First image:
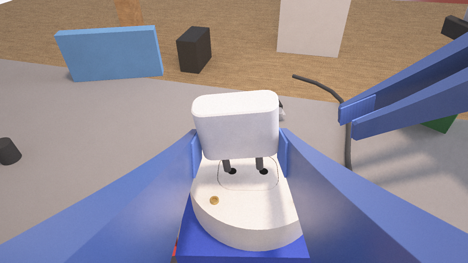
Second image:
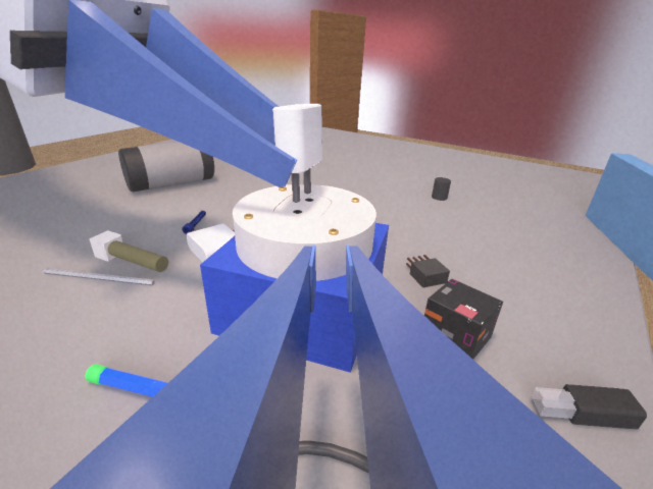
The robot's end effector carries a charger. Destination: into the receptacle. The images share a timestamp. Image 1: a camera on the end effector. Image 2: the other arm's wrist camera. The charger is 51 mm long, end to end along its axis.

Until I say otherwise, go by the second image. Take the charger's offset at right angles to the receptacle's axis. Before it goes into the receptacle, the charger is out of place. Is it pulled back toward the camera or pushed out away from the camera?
Pushed out
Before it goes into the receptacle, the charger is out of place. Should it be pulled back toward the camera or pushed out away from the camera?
Pulled back
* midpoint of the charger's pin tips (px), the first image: (243, 168)
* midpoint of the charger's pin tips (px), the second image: (302, 197)
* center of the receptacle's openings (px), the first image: (247, 171)
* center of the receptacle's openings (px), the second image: (303, 205)
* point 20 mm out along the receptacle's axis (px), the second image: (303, 172)
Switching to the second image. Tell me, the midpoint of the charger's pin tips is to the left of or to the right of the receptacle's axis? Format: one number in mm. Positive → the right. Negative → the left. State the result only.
-0.9
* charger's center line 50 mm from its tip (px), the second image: (298, 107)
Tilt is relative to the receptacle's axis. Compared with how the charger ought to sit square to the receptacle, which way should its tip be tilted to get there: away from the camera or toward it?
Away from the camera
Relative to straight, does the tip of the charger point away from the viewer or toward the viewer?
toward
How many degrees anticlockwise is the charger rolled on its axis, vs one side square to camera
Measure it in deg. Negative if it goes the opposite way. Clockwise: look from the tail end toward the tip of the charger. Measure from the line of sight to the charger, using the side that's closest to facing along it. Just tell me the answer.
-21
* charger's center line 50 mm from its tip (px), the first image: (234, 102)
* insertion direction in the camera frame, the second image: [-0.03, 0.87, 0.50]
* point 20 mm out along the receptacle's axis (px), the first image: (248, 147)
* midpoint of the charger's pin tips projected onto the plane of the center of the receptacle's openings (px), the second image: (302, 203)
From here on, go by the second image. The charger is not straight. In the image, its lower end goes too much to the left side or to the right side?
right
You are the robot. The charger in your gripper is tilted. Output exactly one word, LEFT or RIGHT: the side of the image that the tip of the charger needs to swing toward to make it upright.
LEFT
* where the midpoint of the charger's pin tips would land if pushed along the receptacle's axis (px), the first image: (243, 173)
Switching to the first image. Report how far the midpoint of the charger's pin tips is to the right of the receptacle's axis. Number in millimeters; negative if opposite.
-2.5
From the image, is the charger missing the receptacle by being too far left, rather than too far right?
Yes
